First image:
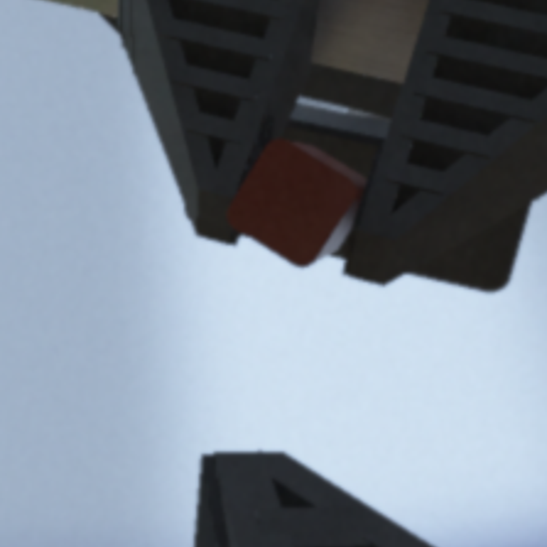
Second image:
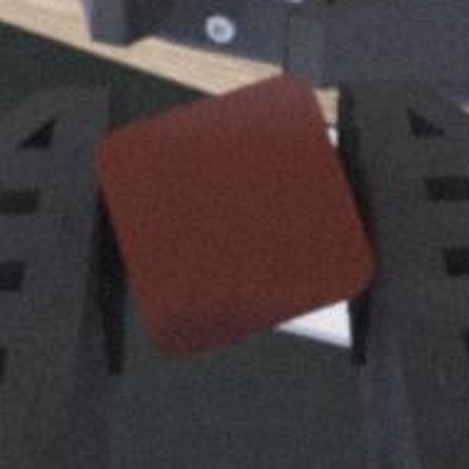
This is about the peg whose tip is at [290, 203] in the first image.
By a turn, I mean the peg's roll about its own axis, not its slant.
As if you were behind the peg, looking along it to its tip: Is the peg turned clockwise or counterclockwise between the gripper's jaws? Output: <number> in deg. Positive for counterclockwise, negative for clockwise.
+17
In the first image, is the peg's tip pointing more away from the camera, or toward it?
Toward
